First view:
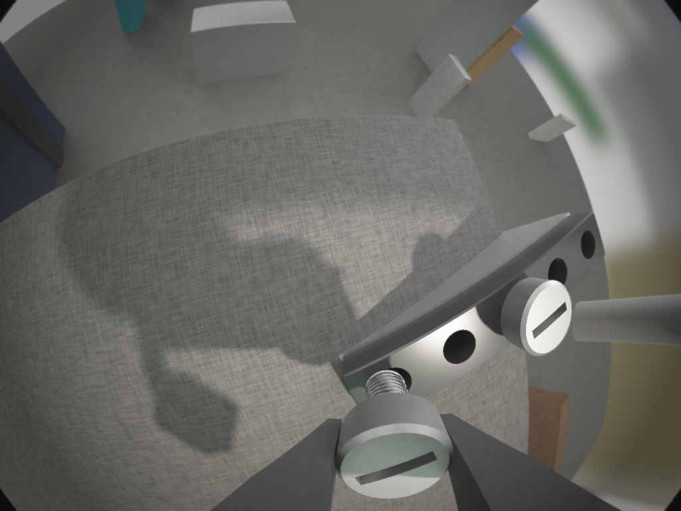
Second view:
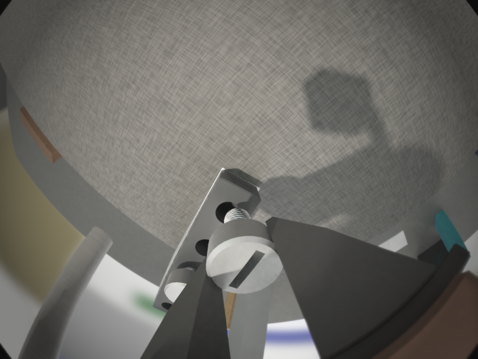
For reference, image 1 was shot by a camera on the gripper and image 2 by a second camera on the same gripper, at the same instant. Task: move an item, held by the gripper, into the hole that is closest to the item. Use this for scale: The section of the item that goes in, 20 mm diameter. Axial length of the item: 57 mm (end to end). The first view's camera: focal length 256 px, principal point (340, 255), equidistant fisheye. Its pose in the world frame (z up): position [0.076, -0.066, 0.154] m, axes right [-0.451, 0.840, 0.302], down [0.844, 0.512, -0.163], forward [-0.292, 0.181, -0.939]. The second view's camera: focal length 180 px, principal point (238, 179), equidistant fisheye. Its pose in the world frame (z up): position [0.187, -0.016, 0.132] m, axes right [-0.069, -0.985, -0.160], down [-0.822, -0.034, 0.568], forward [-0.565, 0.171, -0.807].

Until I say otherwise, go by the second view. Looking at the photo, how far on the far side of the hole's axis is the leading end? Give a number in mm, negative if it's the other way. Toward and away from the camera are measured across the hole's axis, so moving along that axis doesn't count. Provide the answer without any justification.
0
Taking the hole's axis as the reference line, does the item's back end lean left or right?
right
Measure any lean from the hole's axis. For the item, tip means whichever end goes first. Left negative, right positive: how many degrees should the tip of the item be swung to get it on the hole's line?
3°
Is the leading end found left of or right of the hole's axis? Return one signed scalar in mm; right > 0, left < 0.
7
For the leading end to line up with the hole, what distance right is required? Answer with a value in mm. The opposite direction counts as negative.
-7
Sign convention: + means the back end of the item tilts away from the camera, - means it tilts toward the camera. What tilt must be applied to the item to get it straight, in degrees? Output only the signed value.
+3
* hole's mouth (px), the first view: (393, 383)
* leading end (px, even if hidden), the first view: (385, 386)
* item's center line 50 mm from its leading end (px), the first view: (394, 455)
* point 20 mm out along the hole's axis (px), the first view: (400, 403)
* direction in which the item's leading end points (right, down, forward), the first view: [0.10, -0.02, 1.00]
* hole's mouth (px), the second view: (228, 213)
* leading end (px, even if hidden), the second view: (237, 219)
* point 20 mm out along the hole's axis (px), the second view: (227, 226)
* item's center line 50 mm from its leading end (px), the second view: (244, 262)
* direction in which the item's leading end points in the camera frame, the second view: [-0.08, -0.23, 0.97]
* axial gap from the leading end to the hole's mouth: 9 mm
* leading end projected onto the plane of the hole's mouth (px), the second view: (237, 213)
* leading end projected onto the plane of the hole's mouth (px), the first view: (383, 377)
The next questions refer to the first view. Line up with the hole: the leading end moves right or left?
right
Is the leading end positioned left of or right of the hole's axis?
left
